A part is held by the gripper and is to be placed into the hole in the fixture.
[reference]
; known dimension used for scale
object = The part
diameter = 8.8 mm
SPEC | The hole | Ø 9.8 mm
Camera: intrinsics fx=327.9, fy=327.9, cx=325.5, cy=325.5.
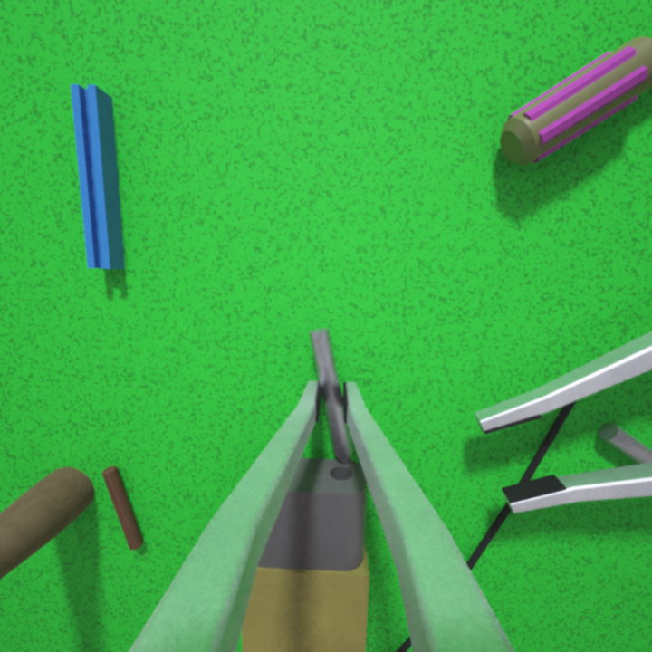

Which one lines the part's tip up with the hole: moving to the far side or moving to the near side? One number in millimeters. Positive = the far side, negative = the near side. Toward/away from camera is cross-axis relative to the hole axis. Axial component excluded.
-8

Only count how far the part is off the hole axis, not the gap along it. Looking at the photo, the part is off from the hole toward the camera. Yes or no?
No

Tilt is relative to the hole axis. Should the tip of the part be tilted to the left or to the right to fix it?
The tip should be tilted to the left.

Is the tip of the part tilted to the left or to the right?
The tip is tilted to the right.

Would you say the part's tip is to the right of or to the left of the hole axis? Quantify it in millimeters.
2 mm right

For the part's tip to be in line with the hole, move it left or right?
Left

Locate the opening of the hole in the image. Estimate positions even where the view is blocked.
(341, 473)

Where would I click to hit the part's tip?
(345, 461)

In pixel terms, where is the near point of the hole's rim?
(340, 480)

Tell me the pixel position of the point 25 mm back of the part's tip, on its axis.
(335, 412)

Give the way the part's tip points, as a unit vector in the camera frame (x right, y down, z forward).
[0.20, 0.97, 0.17]

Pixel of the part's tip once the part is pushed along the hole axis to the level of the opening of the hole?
(345, 462)

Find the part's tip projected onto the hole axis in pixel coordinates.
(341, 472)
